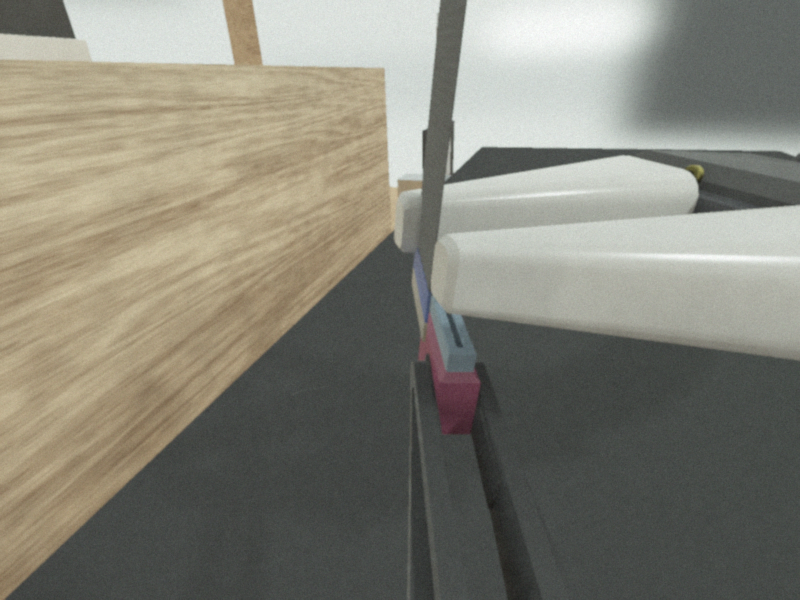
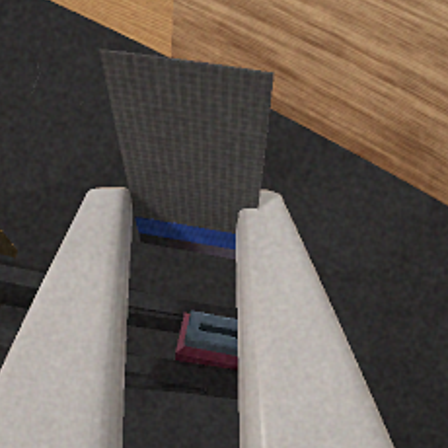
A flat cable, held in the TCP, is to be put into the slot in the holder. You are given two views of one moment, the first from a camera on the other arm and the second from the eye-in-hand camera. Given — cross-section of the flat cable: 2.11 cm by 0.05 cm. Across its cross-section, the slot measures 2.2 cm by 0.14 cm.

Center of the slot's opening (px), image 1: [451, 320]
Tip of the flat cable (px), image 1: [417, 309]
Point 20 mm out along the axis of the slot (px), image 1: [463, 242]
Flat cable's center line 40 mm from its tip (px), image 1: [442, 79]
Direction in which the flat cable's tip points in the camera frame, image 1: [-0.07, 0.85, 0.51]
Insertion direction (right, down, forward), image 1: [-0.07, 0.88, 0.47]
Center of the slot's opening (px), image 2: [254, 336]
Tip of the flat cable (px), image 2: [195, 250]
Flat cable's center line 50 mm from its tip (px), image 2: [185, 68]
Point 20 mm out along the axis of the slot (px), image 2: [268, 300]
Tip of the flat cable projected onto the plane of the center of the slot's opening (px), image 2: [194, 273]
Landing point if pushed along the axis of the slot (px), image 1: [413, 354]
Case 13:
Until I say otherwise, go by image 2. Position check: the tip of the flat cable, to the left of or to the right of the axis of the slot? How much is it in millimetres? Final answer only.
Left, 14.1 mm
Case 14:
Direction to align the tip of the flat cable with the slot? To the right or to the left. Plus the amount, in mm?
Right, 14.1 mm
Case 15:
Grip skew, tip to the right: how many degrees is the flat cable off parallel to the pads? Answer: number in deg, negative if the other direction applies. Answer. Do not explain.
+2.9
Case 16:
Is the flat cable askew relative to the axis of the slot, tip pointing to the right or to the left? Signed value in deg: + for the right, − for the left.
+3.0
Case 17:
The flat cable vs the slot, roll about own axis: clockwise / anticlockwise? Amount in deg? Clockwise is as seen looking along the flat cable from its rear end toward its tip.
Clockwise, 0.3°
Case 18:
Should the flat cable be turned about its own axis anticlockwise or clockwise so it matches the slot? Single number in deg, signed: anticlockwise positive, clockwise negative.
+0.3
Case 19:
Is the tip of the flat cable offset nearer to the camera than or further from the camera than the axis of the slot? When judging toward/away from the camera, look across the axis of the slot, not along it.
Further
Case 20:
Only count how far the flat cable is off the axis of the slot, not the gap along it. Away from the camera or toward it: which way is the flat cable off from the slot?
away
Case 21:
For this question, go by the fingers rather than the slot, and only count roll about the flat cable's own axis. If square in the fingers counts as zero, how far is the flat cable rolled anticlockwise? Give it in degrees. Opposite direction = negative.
-11.5
